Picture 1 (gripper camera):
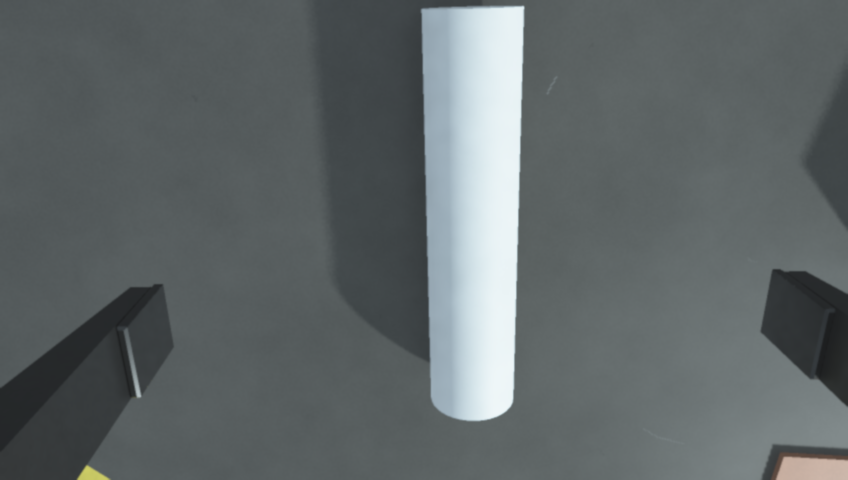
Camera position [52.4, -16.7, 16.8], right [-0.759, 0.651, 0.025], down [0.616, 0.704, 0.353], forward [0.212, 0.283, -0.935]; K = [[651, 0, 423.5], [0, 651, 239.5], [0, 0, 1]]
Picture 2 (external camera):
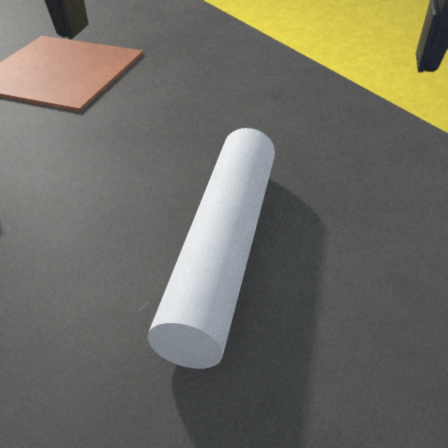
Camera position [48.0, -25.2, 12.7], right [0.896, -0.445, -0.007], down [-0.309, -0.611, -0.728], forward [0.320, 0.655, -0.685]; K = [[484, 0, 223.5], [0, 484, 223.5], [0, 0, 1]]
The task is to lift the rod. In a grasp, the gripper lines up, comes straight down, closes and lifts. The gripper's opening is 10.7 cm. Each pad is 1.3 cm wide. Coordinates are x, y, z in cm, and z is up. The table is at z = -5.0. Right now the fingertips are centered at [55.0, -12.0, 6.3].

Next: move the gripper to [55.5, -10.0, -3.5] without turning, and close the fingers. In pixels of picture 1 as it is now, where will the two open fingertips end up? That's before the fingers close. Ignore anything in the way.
[308, 230] and [631, 222]

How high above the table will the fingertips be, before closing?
1.5 cm

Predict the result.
It's held firmly, and lifts cleanly.

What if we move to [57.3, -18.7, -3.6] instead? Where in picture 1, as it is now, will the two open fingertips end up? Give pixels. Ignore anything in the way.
[59, 59] and [417, 52]
